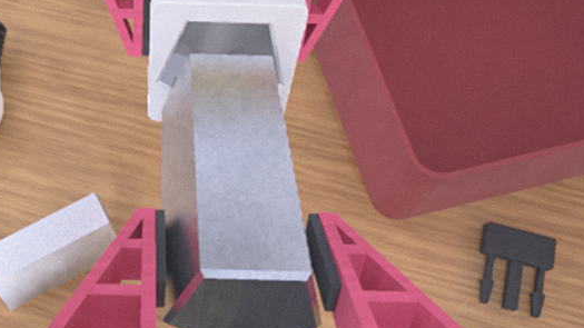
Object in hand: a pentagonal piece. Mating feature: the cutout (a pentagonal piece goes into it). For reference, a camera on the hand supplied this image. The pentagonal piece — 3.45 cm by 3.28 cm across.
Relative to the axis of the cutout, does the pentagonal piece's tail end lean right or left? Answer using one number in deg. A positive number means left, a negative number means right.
0
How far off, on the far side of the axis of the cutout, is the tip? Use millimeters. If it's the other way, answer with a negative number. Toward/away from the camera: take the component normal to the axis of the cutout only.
3.9
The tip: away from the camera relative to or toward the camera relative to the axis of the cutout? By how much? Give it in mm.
away, 3.9 mm
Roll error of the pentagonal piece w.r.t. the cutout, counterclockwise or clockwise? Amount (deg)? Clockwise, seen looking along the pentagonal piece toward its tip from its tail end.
0°
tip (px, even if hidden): x=224, y=94
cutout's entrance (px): x=222, y=68
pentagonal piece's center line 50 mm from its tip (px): x=239, y=242
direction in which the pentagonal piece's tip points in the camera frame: [0.02, -0.74, 0.67]
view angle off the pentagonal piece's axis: 42°
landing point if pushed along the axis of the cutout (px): x=223, y=79
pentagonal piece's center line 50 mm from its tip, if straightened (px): x=239, y=242
